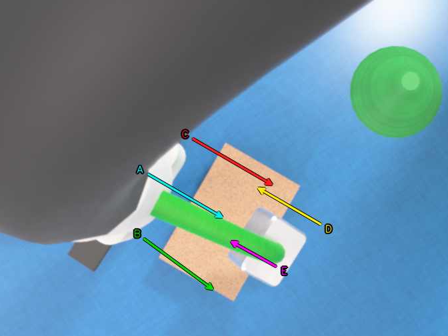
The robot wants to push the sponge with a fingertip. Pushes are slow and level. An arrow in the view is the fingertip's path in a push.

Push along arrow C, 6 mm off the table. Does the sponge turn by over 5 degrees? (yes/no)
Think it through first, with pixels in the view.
The push goes from (192, 138) to (271, 184).
In the view, it goes mostly right.
The center of mass is at (230, 221).
The push's line passes above the center of mass.
Pushing right, above the center of mass, turns it clockwise.
Answer: yes
